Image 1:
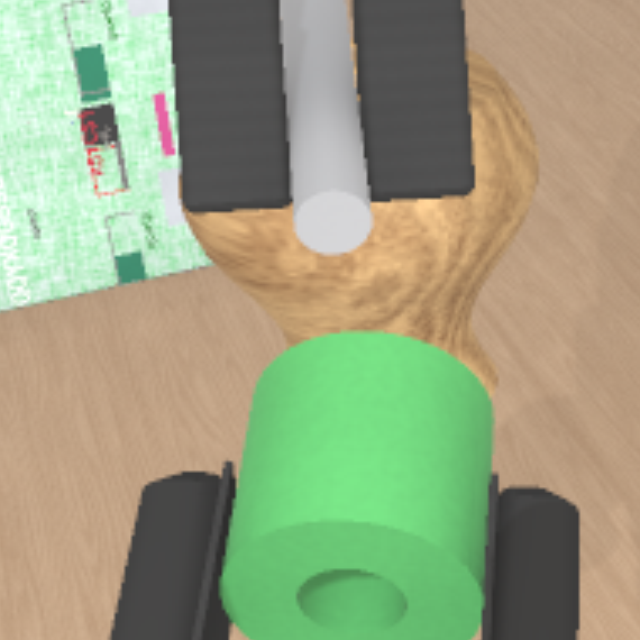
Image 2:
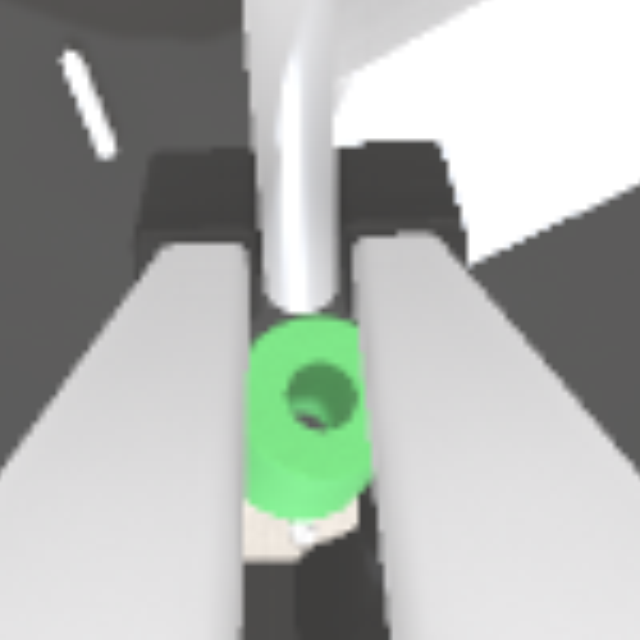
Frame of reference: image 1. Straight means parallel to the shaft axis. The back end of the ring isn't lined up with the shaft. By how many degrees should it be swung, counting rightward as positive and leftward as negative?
+9°
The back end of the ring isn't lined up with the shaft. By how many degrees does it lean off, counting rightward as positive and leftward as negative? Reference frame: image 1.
-9°
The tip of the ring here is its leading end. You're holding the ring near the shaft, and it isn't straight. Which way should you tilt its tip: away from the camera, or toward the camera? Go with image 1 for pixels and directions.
away
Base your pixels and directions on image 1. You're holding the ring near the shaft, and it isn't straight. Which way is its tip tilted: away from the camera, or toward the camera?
toward
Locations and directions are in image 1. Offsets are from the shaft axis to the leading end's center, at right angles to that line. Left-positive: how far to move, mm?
2 mm
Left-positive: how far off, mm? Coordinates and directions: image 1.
-2 mm
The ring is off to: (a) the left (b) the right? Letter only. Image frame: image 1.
b
